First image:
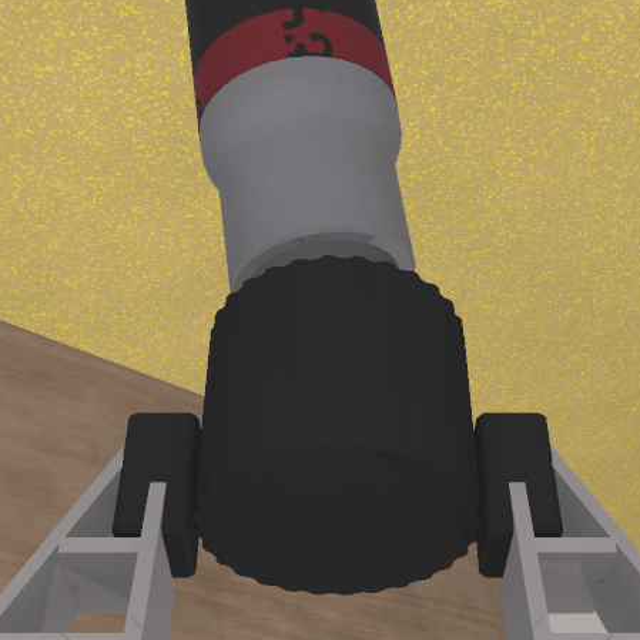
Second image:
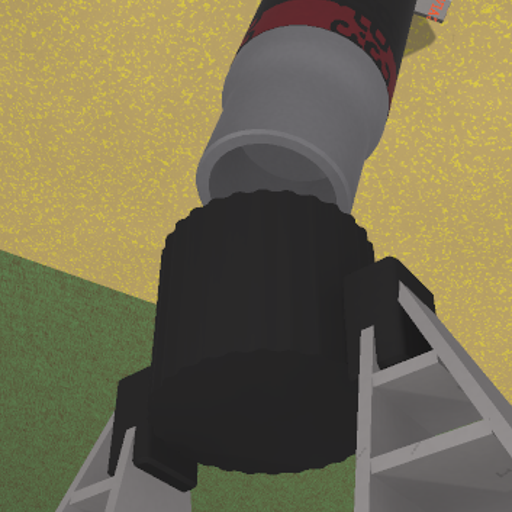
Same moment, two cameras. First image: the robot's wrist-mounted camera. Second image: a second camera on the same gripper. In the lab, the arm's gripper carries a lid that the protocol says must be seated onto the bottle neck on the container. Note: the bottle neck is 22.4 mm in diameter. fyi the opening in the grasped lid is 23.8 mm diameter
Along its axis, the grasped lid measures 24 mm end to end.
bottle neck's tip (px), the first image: (323, 283)
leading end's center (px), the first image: (337, 344)
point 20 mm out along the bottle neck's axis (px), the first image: (347, 435)
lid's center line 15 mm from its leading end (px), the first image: (337, 455)
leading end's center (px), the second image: (268, 263)
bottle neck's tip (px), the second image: (271, 196)
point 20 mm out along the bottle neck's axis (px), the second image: (235, 299)
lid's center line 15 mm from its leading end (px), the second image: (268, 357)
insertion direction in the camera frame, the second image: [0.23, -0.69, 0.68]
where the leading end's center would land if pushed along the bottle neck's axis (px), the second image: (284, 213)
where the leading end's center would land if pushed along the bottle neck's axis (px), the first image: (325, 268)
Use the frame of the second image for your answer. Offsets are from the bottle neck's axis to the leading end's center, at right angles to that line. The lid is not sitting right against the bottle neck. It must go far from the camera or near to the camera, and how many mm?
Near to the camera, by 2 mm.
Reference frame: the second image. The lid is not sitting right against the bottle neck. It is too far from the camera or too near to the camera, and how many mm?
Too far from the camera, by 2 mm.
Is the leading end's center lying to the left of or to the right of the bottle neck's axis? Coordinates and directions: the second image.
right
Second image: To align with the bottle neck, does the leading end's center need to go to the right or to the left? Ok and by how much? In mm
2 mm left
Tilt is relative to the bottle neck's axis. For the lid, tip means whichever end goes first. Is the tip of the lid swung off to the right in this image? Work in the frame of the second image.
No.
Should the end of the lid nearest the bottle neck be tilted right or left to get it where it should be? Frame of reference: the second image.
right
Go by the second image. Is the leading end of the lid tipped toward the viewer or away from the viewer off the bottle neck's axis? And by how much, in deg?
1° toward
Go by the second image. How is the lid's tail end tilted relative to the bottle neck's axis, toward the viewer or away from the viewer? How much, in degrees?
1° away
